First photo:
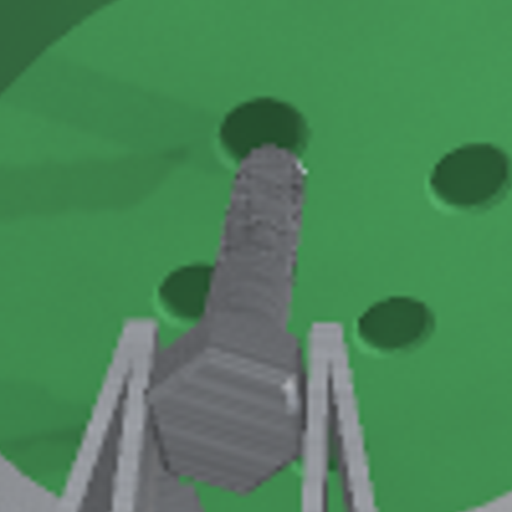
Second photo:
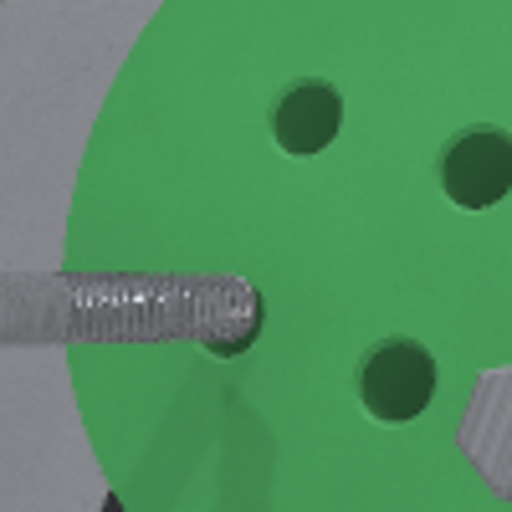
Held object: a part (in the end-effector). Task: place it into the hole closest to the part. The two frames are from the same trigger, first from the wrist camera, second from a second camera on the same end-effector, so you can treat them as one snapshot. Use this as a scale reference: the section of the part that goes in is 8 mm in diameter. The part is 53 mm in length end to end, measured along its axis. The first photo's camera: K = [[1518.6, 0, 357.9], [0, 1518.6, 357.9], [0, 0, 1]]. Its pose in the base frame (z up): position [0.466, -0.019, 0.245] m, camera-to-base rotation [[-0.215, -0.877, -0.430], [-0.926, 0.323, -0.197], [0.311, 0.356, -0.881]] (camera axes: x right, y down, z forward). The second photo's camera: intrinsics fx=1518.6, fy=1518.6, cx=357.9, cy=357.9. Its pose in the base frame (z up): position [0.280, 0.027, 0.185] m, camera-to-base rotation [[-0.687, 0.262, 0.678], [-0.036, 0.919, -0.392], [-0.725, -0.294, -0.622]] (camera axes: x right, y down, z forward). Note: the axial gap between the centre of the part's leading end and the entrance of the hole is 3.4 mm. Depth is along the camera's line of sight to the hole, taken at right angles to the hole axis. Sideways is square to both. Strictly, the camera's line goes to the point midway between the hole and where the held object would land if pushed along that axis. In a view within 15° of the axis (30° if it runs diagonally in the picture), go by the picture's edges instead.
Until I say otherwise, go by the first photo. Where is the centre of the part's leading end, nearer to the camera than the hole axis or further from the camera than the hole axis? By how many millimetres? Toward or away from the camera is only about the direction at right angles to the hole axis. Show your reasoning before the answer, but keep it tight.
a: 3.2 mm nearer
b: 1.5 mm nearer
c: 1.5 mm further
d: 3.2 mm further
The first photo: tip at [271, 178], hole at [260, 138]
The second photo: tip at [234, 306], hole at [226, 318]
Let g be the gap along the axis, d the offset away from the first photo's camera, and s the offset to the right in the first photo
s ≈ 0.1 mm
In the first photo it looks 4.6 mm out along the axis: 0.61 g + 0.79 d = 4.6
In the second photo it looks -0.4 mm out along the axis: 0.54 g - 0.72 d + 0.43 s = -0.4
Solving: g = 3.4 mm, d = 3.2 mm
So: d
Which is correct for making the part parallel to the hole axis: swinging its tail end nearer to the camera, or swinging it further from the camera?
Further
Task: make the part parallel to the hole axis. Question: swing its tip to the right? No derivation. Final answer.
No
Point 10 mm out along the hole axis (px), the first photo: [273, 193]
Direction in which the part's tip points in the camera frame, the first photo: [0.02, -0.49, 0.87]
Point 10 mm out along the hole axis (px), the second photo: [183, 301]
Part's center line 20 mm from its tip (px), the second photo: [103, 307]
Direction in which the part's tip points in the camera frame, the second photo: [0.66, -0.03, 0.75]
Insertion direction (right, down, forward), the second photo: [0.43, 0.18, 0.89]
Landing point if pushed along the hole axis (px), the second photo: [248, 312]
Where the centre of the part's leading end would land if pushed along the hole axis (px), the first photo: [266, 159]
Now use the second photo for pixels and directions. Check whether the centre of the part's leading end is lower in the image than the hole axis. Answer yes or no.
No
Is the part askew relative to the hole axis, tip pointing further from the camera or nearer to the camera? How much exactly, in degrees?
11° nearer
